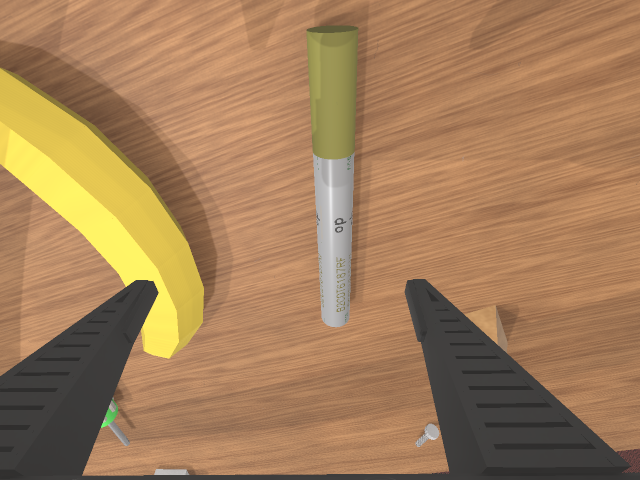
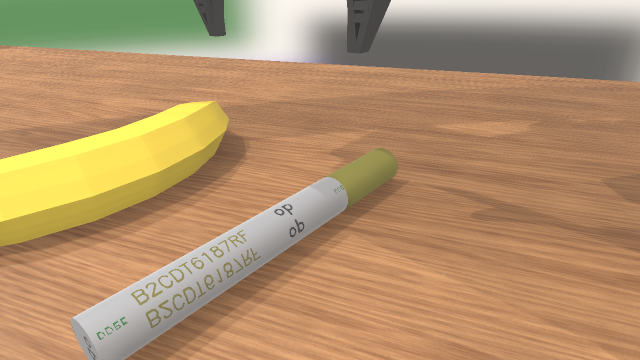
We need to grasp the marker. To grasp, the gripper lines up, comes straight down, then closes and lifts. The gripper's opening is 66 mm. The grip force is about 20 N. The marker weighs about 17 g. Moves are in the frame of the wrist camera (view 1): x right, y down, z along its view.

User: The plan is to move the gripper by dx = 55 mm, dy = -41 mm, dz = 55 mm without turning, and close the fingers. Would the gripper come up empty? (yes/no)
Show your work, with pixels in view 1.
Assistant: Open fingertips: [347, 172] and [501, 171]
Their height above the table: 1 mm
Way in: a finger hits the marker at [337, 195].
Answer: yes

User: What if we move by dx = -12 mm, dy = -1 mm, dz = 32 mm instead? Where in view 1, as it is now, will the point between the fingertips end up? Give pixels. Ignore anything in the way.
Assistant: [256, 272]

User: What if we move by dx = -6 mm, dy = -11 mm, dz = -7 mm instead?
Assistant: [252, 245]
